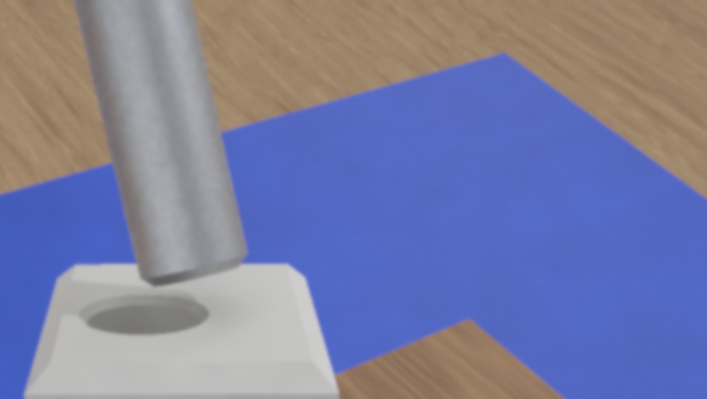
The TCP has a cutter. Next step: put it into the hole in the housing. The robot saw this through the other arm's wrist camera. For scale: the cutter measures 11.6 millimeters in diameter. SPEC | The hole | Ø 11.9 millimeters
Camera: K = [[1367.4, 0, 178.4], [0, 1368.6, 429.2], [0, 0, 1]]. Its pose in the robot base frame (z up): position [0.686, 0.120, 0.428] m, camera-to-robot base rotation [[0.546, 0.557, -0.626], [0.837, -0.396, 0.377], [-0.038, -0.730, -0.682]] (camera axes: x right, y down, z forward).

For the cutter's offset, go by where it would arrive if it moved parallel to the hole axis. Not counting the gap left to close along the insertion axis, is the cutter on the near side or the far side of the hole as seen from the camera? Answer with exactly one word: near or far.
far
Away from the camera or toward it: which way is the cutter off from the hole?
away
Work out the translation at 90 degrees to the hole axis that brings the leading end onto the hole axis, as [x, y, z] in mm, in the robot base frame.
[-1.3, -5.7, 0.9]
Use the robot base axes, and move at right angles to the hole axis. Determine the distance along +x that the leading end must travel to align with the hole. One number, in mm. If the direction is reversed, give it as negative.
-1.3
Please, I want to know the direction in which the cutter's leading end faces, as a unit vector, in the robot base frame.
[0.56, -0.13, -0.82]
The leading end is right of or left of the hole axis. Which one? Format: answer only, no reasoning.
Right
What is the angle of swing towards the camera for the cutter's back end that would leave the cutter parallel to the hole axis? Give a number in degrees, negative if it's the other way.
13
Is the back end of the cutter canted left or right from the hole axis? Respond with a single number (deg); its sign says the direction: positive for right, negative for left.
-13
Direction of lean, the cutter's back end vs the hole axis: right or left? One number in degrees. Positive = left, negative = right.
13
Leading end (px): [196, 276]
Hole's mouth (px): [143, 314]
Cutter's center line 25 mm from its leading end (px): [140, 35]
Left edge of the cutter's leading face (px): [153, 286]
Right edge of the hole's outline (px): [200, 313]
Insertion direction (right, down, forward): [0.00, 0.92, 0.39]
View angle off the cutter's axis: 87°
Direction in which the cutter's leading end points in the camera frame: [0.23, 0.96, 0.16]
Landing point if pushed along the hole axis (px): [196, 307]
